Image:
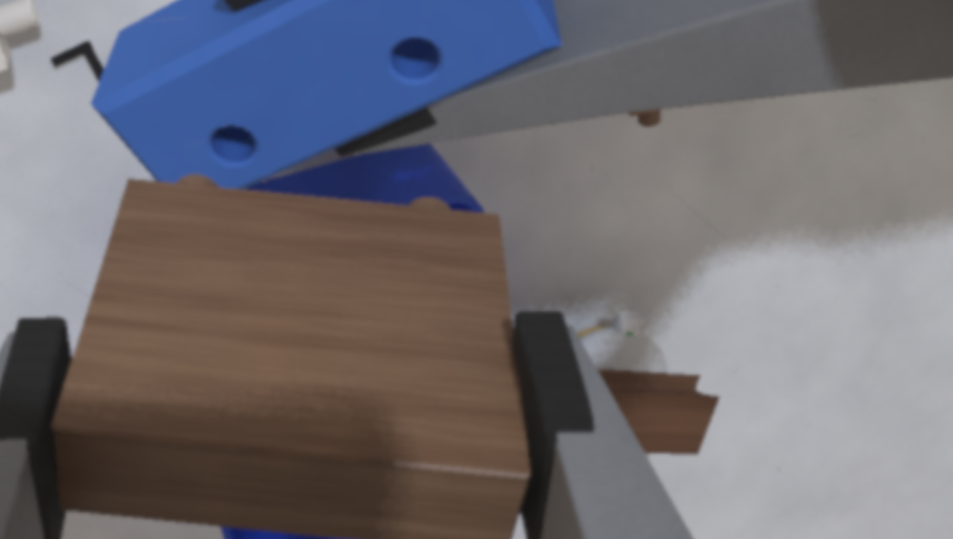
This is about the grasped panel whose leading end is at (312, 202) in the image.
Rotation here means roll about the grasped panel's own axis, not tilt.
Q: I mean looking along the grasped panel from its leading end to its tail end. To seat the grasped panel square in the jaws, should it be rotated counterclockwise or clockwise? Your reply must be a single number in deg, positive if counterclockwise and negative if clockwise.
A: -4
